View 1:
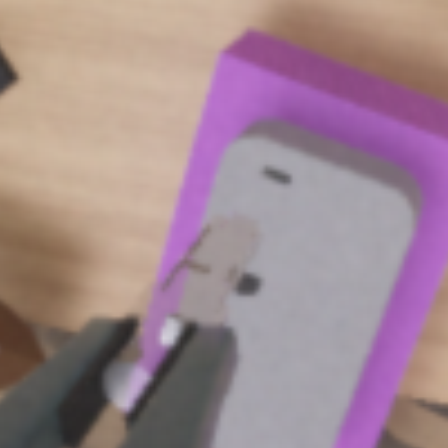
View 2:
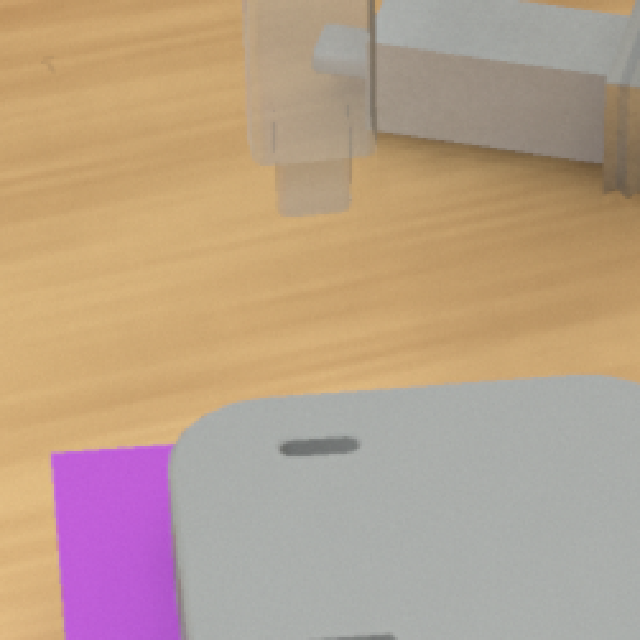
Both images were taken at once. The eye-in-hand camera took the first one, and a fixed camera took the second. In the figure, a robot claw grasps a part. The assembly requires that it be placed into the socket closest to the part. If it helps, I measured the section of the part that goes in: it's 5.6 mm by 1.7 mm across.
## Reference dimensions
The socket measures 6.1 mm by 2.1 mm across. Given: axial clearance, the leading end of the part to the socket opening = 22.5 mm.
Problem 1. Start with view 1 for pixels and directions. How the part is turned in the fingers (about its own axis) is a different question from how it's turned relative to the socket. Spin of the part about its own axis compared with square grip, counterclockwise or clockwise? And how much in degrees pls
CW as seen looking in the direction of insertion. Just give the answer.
Clockwise, 18 degrees
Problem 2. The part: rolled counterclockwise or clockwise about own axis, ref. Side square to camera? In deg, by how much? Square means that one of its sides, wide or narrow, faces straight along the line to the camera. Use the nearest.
Unclear from this view: probably between 14 degrees clockwise and 25 degrees counterclockwise. A closer look or another angle would help.
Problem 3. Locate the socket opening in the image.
(276, 175)
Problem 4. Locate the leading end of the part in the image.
(245, 220)
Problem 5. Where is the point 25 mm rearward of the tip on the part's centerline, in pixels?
(201, 281)
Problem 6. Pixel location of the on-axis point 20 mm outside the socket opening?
(248, 214)
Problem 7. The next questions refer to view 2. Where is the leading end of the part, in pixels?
(314, 208)
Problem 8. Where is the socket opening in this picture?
(319, 444)
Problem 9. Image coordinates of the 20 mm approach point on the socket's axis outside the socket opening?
(314, 236)
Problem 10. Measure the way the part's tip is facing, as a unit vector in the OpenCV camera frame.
[-0.03, 0.75, 0.67]
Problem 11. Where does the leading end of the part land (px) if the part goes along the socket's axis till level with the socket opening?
(320, 443)
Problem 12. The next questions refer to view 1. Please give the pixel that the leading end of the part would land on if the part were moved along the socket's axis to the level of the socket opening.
(277, 175)
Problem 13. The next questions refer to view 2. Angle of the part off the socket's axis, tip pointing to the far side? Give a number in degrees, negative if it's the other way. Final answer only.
0
